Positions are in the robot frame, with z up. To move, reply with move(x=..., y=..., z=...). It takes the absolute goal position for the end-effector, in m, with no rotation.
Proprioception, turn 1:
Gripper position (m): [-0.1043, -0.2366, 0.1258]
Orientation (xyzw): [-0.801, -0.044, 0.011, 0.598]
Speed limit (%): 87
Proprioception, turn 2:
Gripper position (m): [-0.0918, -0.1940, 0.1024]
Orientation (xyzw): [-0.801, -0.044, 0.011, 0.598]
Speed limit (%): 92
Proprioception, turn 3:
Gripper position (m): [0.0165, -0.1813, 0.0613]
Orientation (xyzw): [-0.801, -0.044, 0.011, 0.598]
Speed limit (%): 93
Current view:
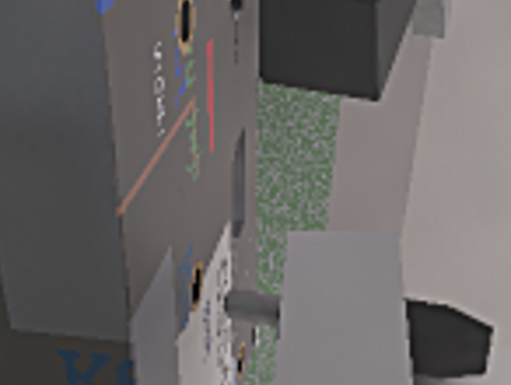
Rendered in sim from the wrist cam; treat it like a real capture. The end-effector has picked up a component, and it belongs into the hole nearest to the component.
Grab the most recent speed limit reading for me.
93%
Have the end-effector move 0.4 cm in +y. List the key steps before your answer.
Now at [0.0165, -0.1813, 0.0613]
Move by [0.0000, 0.0040, 0.0000]
x: 0.0165 + 0.0000 = 0.0165
y: -0.1813 + 0.0040 = -0.1773
z: 0.0613 + 0.0000 = 0.0613
Answer: move(x=0.0165, y=-0.1773, z=0.0613)
